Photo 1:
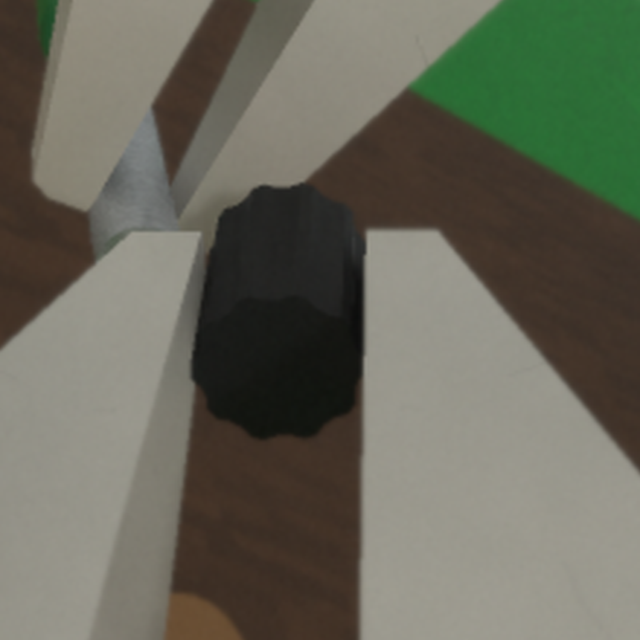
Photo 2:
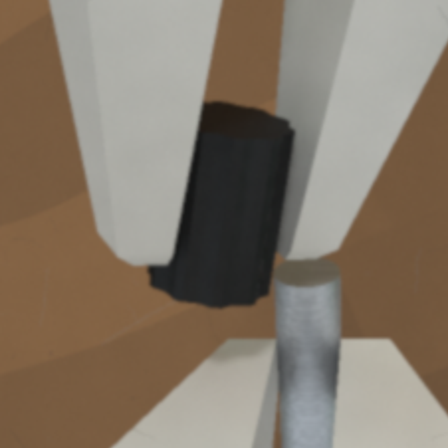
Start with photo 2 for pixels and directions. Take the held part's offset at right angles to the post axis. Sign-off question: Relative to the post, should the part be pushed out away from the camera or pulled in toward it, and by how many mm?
Out away from the camera, 6.9 mm
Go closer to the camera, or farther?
Farther.
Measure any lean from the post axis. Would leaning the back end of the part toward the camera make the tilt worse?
No
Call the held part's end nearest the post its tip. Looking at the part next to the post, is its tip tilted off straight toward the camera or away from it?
Its tip is tilted off toward the camera.
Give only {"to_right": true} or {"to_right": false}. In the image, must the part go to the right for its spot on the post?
{"to_right": true}
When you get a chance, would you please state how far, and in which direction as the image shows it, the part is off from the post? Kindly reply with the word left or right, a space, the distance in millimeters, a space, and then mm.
left 12.5 mm
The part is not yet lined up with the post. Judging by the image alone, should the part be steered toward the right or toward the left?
Toward the right
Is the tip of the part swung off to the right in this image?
No.
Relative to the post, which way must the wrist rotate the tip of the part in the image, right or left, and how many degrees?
Right, 11 degrees
